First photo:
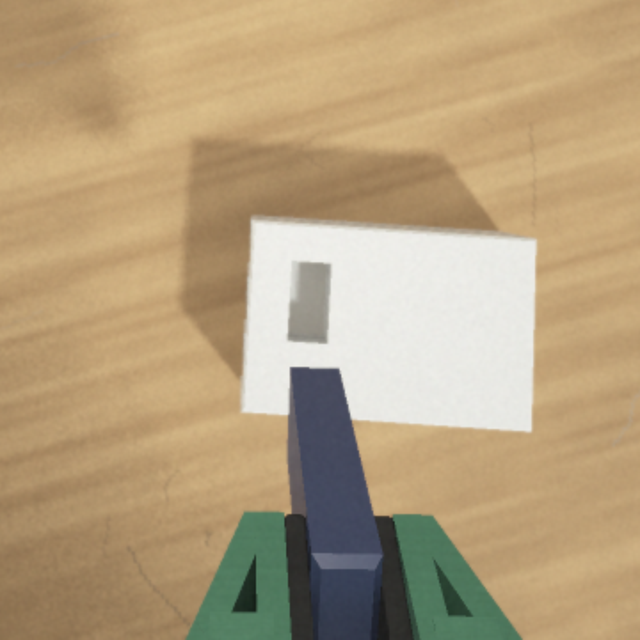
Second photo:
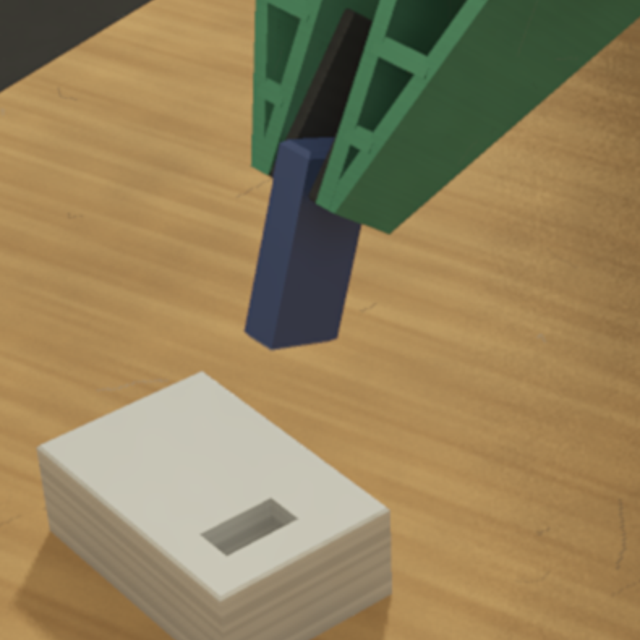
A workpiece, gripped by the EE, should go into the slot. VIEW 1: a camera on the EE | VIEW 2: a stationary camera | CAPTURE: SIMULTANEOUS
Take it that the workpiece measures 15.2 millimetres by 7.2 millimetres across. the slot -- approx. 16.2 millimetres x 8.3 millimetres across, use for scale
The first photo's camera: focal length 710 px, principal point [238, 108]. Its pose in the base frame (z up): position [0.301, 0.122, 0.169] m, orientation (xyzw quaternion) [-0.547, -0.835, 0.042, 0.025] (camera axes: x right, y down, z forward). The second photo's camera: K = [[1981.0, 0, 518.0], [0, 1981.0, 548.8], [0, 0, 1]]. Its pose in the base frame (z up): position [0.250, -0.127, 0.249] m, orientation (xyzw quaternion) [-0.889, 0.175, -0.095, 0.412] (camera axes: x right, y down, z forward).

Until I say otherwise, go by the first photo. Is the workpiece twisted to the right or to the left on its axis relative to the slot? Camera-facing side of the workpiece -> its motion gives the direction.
Left
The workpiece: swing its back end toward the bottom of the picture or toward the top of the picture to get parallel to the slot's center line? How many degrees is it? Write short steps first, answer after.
Tip at [312, 409]
30 mm back along its center line: [338, 581]
If it were straight, that would be at [339, 499]
The difference has a component of 88.7 px toward the bottom of the picture
At about 9.7 px/mm, that's 88.7 / 9.7 = 9.1 mm
Its back end leans asin(9.1 / 30) = 18° that way, so its tip points toward the top of the picture
Final answer: 18° up
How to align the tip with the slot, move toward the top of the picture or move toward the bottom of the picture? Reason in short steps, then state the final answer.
Tip at [312, 409], slot at [309, 302]
Gap along the axis ≈ 37.7 mm
Pushed straight in, it lands at [293, 348]
Its miss has a component of 46.8 px toward the bottom of the picture
Scale that way ≈ 5.02 px/mm
Offset = 46.8 / 5.02 = 9.3 mm
Final answer: Up
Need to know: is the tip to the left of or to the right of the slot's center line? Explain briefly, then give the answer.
Tip at [312, 409], slot at [309, 302]
Gap along the axis ≈ 37.7 mm
Pushed straight in, it lands at [293, 348]
Its miss has a component of 16.3 px to the left
Scale that way ≈ 4.91 px/mm
Offset = 16.3 / 4.91 = 3.3 mm
Final answer: Left
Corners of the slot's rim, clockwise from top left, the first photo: [291, 260], [331, 263], [327, 344], [287, 341]
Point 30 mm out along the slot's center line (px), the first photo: [327, 334]
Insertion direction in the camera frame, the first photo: [0.00, 0.10, 1.00]
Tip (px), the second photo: [290, 340]
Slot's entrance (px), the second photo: [249, 526]
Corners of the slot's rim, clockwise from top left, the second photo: [199, 534], [271, 497], [298, 518], [226, 556]
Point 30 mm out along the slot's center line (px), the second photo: [238, 391]
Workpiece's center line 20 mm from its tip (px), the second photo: [312, 230]
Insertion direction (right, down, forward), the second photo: [-0.03, 0.77, 0.64]
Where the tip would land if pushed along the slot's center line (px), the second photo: [300, 512]
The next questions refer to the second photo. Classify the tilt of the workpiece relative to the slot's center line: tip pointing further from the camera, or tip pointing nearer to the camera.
Nearer
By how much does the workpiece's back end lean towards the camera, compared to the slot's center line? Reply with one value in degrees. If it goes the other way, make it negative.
-11
